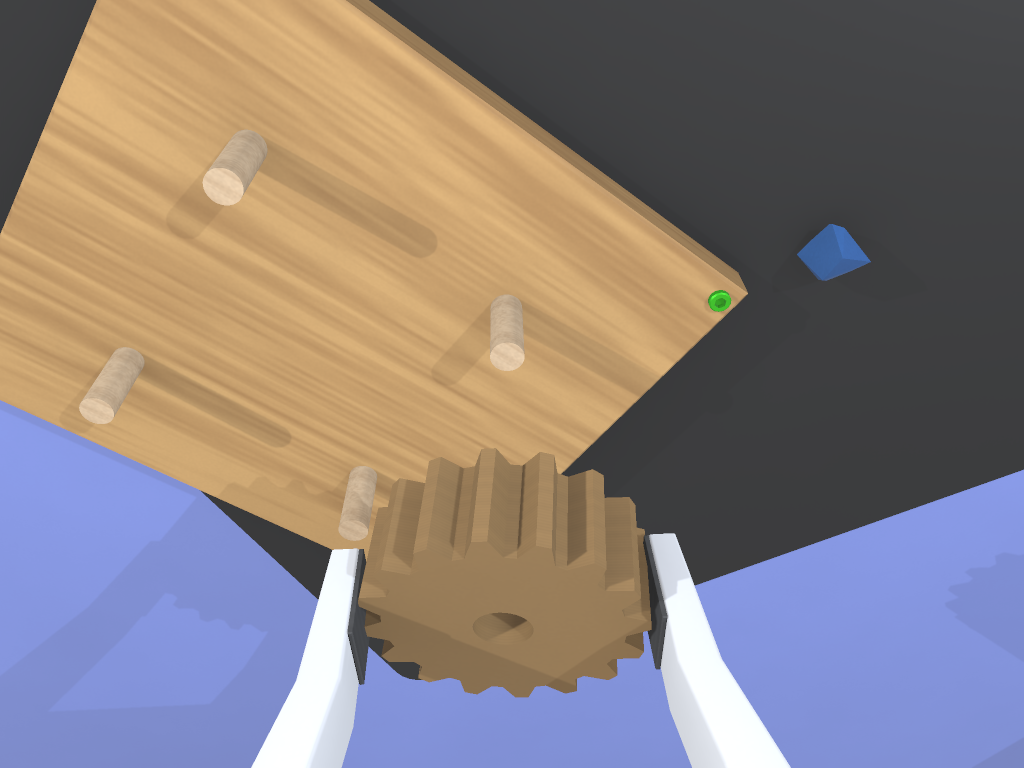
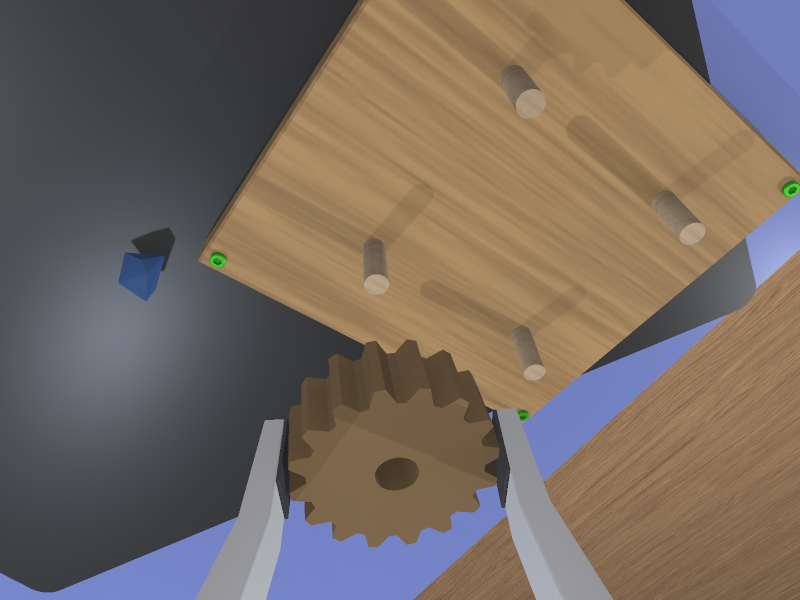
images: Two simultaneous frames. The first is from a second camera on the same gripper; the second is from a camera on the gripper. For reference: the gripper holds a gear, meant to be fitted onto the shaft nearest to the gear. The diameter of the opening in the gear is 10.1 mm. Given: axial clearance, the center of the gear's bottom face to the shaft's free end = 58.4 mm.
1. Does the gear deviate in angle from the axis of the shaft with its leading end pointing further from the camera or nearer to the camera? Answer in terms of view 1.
nearer

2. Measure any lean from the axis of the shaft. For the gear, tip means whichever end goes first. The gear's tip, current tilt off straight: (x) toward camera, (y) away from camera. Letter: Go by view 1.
x

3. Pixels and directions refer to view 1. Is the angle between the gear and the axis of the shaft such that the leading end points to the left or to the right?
right

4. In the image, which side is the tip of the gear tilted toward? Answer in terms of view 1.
Right

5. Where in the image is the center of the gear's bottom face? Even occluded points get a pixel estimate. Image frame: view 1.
[509, 538]

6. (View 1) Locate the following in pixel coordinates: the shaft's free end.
[507, 357]

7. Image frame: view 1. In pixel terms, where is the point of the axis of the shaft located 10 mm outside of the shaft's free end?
[507, 381]

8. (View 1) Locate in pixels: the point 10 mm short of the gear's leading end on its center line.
[506, 585]

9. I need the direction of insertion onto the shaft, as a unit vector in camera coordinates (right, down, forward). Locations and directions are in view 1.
[-0.02, -0.59, 0.80]

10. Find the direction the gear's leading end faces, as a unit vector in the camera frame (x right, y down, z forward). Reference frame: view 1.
[0.06, -0.69, 0.72]

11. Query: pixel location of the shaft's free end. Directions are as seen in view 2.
[376, 284]

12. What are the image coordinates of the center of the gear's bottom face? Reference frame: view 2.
[386, 420]

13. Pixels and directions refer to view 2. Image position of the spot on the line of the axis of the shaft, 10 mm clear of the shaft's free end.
[377, 303]

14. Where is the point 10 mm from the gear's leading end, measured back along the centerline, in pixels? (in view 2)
[392, 448]

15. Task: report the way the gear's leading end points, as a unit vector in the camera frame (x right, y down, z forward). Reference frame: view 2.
[-0.14, -0.49, 0.86]

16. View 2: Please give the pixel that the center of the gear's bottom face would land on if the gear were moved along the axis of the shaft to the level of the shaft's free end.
[377, 285]

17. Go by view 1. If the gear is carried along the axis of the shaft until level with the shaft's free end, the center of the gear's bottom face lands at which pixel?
[506, 356]
